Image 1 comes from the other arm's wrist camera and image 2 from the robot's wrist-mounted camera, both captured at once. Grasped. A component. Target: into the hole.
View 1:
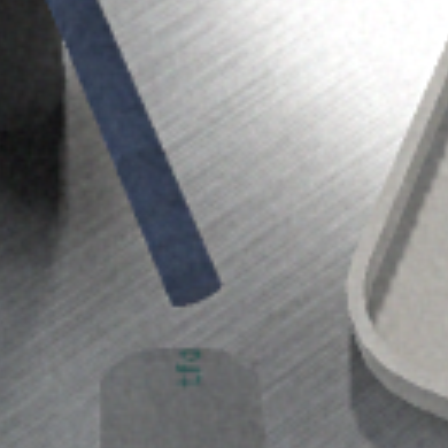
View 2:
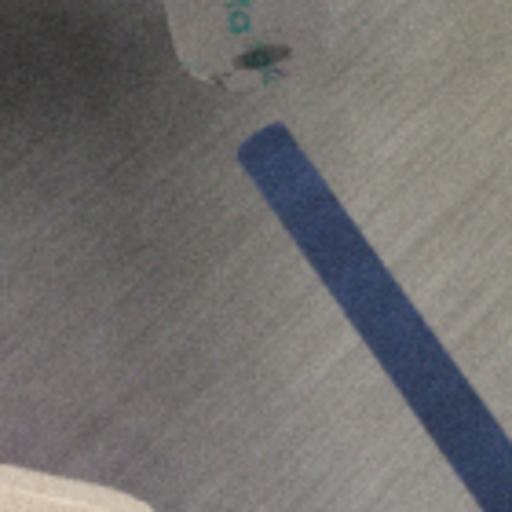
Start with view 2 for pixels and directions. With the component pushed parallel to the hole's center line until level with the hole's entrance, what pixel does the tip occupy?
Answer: (241, 66)

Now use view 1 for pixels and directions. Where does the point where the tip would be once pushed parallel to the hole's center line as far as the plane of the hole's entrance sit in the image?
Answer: (201, 373)

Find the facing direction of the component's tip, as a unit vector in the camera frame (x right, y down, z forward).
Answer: [0.34, 0.79, -0.51]

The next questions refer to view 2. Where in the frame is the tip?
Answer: (260, 141)

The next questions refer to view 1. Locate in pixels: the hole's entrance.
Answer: (179, 371)

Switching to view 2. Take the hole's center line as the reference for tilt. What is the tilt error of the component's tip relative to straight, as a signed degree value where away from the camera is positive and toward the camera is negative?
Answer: +4°

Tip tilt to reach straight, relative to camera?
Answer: 4° toward the camera.

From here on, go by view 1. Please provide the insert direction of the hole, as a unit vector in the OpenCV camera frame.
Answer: [0.00, 0.82, -0.58]

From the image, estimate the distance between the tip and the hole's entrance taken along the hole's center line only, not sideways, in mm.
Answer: 7.4 mm

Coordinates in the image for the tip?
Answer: (196, 294)

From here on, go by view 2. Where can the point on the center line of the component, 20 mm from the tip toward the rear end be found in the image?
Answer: (388, 322)

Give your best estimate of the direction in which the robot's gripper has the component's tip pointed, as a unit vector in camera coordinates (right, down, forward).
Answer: [-0.60, -0.74, 0.30]

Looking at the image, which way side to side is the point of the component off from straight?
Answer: Left

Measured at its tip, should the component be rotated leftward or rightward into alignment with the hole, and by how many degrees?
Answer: Rightward, 19°

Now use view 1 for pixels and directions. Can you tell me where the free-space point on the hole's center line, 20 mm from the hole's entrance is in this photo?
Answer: (169, 168)

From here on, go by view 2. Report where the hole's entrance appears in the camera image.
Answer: (261, 57)

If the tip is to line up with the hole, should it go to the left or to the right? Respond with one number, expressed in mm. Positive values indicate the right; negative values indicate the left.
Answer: +1.9

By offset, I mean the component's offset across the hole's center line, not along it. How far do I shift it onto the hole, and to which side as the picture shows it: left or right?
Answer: 1.9 mm to the right

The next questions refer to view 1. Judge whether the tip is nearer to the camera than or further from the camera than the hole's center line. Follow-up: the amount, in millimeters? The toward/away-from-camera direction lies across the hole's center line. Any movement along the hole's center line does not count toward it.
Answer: further, 0.8 mm

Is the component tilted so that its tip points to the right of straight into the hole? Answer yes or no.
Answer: yes

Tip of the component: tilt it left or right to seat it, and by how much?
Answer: Left by 19°
